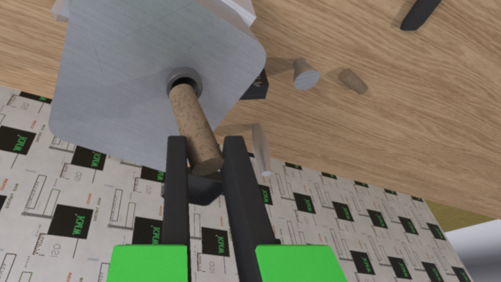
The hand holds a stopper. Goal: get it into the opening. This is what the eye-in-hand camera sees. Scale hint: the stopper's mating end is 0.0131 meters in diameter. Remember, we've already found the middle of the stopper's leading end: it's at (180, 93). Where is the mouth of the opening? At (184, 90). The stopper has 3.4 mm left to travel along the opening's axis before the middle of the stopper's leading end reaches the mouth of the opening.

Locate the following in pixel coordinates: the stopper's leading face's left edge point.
(169, 97)
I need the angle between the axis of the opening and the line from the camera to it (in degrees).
30°
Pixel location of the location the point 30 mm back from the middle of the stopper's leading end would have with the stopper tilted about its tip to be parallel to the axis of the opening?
(186, 135)
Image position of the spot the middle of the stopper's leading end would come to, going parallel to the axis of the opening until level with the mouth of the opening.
(180, 89)
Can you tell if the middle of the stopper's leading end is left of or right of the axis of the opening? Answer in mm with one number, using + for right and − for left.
-2
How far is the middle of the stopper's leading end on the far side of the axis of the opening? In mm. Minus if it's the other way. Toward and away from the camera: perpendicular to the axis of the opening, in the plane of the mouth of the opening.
0
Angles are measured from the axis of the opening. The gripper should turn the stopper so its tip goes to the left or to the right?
So the tip goes to the right.
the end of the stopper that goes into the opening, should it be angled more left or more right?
right
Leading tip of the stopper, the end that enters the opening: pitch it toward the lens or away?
Away
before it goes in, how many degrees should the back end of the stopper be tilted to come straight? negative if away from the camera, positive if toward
+17°
